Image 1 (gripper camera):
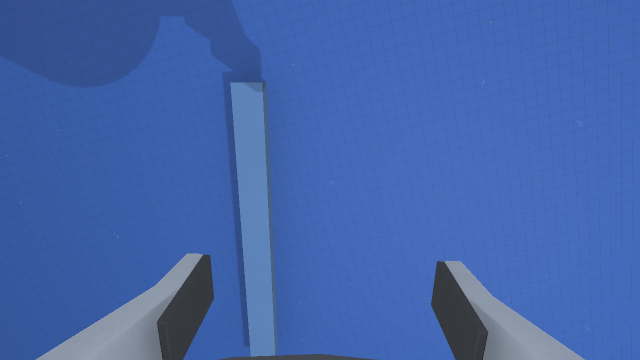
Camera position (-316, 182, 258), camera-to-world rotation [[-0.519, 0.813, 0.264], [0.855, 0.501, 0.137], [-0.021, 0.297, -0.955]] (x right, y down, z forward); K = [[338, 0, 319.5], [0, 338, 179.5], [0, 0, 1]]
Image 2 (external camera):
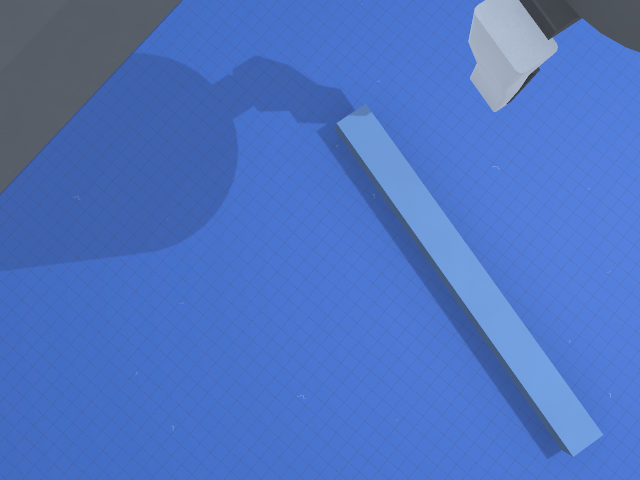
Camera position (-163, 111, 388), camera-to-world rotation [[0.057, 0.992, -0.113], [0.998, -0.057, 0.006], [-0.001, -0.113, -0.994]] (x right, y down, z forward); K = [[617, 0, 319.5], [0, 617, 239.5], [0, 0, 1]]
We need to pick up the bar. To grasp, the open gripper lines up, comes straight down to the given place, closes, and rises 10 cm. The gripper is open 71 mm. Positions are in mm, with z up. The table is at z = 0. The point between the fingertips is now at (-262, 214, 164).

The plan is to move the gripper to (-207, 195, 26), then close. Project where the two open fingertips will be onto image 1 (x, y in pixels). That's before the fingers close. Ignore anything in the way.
(217, 214) and (312, 217)

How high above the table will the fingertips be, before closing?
26 mm

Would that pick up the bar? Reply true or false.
false

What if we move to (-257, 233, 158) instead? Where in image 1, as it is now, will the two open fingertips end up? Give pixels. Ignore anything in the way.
(261, 300) and (464, 307)
